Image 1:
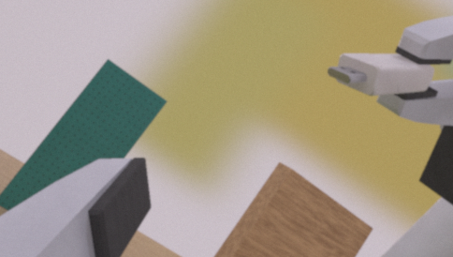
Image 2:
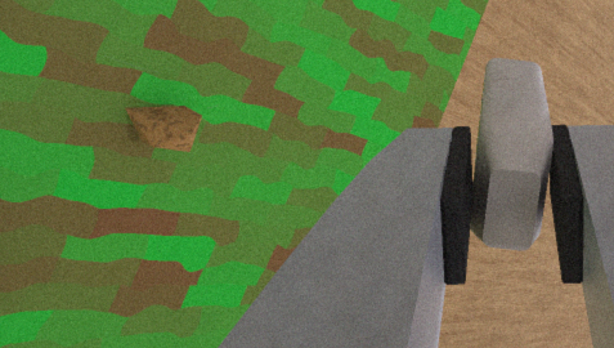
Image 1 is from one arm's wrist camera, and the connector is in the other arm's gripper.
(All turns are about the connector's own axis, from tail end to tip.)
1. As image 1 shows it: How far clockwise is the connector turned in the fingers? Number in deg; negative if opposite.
-8
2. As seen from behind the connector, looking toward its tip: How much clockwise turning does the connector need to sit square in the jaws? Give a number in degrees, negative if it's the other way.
-8
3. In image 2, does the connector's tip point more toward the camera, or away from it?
away
